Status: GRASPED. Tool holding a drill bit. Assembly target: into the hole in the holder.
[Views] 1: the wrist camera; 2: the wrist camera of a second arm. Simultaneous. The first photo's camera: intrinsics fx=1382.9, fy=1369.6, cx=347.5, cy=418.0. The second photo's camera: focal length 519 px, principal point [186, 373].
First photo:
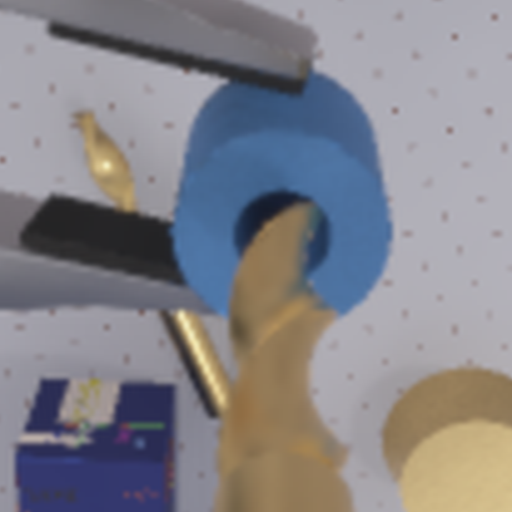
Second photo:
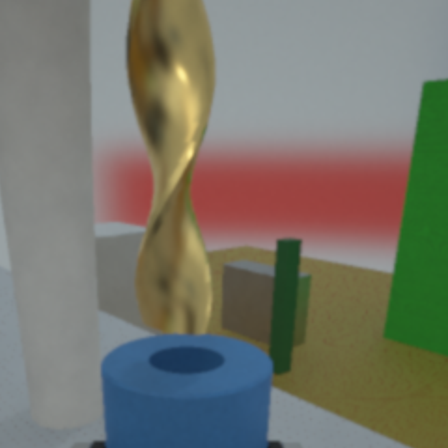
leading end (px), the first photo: [282, 238]
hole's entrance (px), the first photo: [282, 236]
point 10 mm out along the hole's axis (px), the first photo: [282, 271]
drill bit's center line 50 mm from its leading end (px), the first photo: [283, 474]
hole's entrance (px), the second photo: [186, 359]
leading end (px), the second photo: [173, 326]
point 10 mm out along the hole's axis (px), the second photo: [186, 292]
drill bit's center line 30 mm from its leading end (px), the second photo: [171, 87]
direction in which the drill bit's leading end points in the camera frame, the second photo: [0.00, 0.92, 0.39]
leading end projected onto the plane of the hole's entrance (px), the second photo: [174, 360]
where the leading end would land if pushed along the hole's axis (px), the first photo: [282, 221]
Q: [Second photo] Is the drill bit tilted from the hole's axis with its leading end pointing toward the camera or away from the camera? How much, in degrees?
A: 0°
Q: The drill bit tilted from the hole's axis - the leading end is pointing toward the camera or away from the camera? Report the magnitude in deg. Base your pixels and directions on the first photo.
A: 0°
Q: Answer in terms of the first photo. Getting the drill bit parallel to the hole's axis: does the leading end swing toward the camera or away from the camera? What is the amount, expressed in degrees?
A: 0°
